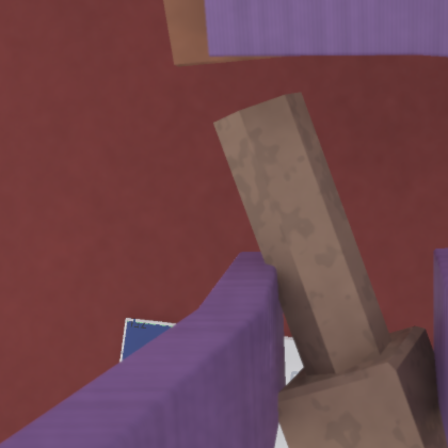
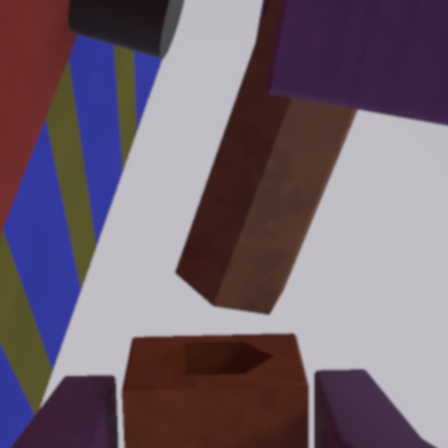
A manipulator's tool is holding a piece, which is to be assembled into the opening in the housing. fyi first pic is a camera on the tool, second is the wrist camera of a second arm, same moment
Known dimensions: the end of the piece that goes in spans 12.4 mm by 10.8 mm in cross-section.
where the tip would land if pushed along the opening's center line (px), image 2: [231, 357]
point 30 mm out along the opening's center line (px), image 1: [278, 247]
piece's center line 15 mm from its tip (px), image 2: [277, 156]
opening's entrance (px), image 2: [214, 357]
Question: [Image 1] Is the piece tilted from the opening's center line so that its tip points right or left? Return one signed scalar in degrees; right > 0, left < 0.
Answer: -12
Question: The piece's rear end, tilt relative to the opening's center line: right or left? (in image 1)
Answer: right
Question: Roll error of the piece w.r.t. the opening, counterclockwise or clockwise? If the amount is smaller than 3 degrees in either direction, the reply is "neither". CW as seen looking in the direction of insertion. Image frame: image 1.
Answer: counterclockwise
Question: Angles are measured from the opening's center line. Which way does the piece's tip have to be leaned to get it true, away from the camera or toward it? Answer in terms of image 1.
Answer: Toward
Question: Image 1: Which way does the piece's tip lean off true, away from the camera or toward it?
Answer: Away
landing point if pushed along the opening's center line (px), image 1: [249, 45]
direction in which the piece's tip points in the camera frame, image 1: [-0.34, -0.94, -0.04]
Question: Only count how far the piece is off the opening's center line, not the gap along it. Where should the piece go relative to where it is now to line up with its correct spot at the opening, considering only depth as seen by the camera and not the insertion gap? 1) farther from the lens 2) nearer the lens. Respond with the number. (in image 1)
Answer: 1
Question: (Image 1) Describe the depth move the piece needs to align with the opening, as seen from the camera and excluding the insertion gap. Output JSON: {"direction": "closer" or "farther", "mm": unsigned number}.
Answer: {"direction": "farther", "mm": 1.8}
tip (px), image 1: [257, 107]
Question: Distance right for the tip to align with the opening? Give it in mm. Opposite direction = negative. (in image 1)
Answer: +0.2
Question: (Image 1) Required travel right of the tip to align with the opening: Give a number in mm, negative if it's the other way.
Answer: +0.2
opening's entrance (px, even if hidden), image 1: [250, 42]
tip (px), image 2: [230, 281]
